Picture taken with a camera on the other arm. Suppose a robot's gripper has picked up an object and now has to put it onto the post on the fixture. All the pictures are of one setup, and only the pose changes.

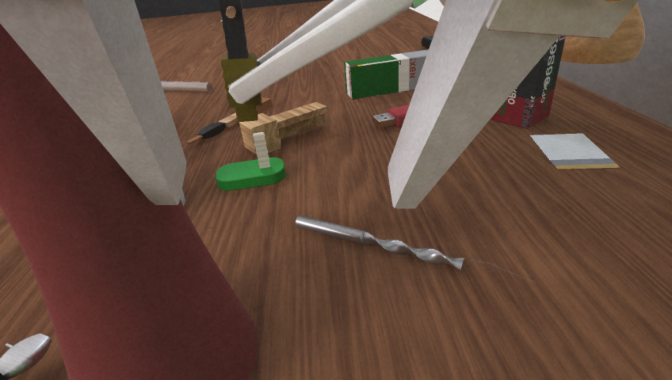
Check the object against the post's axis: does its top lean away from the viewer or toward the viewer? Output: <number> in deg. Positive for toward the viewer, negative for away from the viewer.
4
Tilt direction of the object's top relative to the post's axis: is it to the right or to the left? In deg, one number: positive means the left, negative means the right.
-3
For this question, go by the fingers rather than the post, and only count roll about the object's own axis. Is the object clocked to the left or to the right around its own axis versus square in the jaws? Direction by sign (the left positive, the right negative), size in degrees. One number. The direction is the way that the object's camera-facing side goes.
-3
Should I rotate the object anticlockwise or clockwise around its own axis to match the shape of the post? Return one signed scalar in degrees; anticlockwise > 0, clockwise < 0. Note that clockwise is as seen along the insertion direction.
0
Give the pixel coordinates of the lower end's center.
(247, 118)

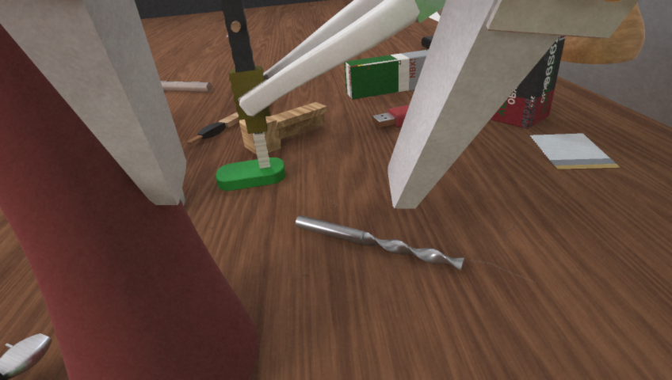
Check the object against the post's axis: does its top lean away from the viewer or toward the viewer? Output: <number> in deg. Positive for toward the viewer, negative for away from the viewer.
0
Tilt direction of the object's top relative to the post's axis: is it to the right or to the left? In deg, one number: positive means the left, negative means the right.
0
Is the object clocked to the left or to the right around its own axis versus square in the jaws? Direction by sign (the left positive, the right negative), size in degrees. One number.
0
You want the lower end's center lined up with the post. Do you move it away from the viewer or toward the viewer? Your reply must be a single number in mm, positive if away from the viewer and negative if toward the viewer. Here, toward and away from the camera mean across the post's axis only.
0.0
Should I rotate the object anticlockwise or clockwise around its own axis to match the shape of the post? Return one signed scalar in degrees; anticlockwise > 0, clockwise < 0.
0
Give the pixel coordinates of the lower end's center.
(257, 130)

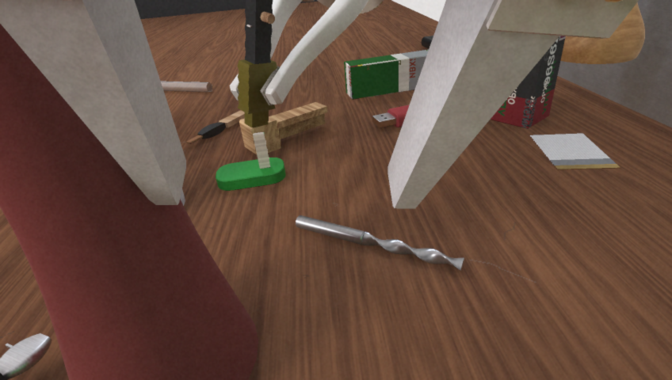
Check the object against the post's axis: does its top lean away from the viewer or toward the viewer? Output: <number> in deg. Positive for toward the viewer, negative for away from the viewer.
3
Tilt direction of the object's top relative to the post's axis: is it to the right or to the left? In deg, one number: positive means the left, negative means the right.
-12
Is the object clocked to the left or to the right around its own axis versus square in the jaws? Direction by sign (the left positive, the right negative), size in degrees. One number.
16
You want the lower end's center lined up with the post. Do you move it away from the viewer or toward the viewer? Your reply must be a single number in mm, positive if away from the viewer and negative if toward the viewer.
3.3
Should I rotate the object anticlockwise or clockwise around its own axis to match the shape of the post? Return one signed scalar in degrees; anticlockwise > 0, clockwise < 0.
-36
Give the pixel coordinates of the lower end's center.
(256, 124)

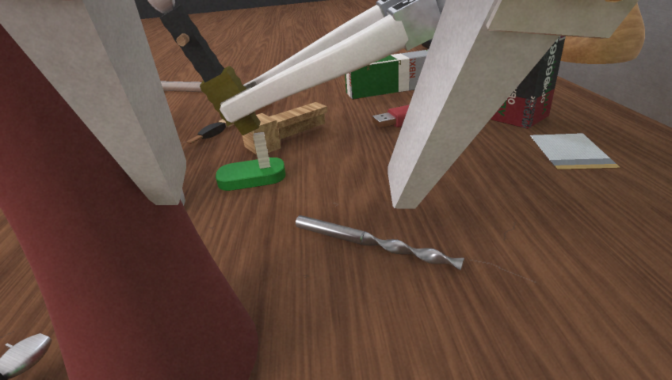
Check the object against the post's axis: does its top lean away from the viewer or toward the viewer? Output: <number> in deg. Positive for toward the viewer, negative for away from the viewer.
0
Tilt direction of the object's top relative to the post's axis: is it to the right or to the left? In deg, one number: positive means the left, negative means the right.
22
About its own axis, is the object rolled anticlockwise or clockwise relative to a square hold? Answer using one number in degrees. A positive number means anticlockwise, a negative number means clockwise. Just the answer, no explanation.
-3
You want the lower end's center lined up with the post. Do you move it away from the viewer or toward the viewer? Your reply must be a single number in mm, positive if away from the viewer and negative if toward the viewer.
1.6
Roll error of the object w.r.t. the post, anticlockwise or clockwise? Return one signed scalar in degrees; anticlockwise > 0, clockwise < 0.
-9
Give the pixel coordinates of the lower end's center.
(251, 128)

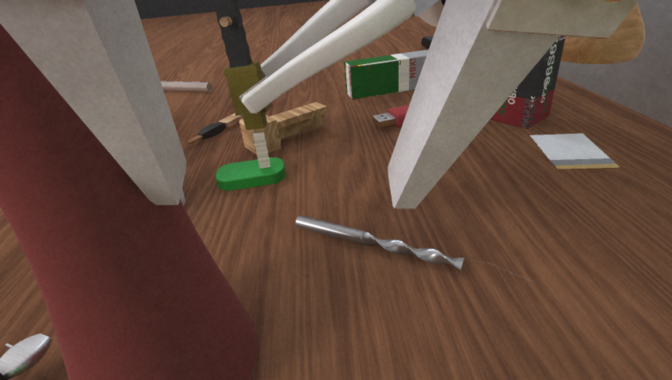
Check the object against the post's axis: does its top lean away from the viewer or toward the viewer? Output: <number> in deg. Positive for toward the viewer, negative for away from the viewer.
-5
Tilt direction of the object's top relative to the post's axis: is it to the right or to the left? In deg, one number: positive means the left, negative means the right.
3
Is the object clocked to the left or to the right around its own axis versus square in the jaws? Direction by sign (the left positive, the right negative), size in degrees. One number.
25
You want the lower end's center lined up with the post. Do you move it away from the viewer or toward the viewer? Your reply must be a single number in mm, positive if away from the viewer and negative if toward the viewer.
-0.2
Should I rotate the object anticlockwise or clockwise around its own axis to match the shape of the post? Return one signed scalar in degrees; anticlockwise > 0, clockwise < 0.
13
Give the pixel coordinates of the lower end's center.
(257, 127)

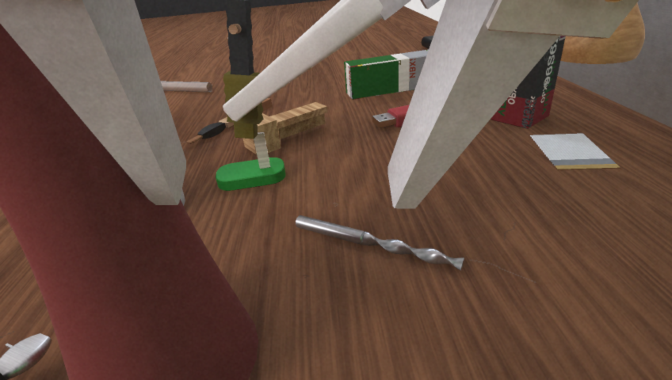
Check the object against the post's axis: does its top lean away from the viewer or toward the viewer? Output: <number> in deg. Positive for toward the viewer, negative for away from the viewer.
-2
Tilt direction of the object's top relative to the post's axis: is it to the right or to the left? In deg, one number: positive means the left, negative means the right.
-8
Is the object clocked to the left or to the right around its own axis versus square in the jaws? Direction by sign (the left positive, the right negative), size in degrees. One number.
-6
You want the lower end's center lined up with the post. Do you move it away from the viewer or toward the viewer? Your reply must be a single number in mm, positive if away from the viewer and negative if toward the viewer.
3.7
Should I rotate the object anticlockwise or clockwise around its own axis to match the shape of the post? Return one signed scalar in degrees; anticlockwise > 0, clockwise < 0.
15
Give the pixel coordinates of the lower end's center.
(246, 136)

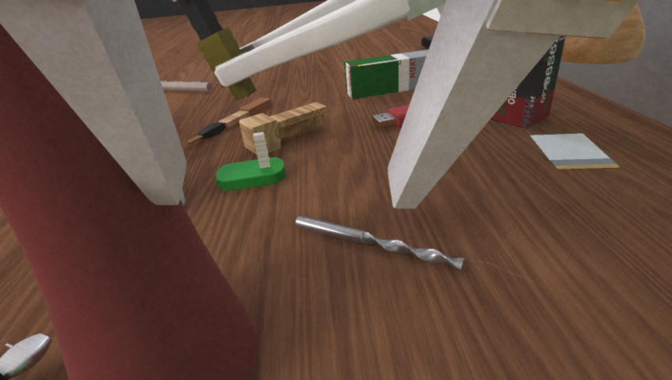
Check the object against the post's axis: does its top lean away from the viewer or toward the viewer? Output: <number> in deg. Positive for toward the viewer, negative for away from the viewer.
-8
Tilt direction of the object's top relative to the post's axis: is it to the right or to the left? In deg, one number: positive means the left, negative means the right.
19
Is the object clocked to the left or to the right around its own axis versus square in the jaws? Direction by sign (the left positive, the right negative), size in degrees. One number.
28
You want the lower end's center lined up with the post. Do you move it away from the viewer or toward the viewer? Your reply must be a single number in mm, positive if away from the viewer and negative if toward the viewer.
-4.0
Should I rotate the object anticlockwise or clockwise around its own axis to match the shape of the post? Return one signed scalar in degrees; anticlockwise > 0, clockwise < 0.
37
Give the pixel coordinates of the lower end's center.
(246, 95)

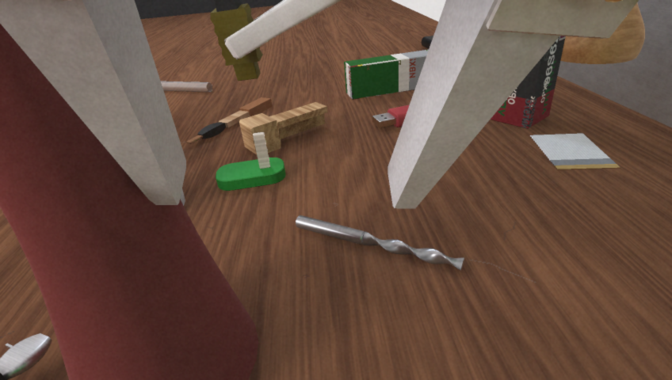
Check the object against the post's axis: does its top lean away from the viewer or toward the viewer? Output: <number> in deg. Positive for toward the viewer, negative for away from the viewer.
6
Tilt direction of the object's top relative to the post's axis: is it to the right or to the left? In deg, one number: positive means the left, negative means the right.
5
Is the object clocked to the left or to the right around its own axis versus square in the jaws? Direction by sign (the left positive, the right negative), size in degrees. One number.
13
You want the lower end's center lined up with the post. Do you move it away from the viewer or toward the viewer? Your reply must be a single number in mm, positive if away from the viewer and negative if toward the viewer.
0.5
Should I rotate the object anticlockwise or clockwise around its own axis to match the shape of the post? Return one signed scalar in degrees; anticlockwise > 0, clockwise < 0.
12
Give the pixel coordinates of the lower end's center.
(249, 77)
